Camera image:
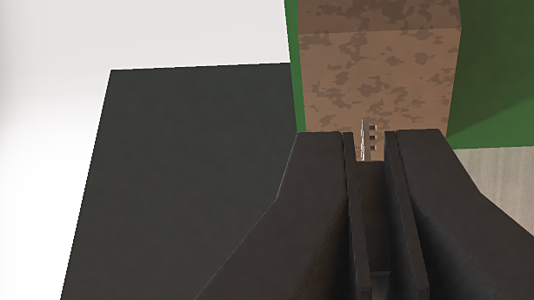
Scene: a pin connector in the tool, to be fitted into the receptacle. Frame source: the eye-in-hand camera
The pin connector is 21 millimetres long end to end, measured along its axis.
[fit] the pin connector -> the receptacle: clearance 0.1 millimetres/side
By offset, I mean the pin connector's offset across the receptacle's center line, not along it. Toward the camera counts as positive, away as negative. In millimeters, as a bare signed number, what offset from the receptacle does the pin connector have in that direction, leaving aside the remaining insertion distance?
11.6
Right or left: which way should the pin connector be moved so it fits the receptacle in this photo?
right
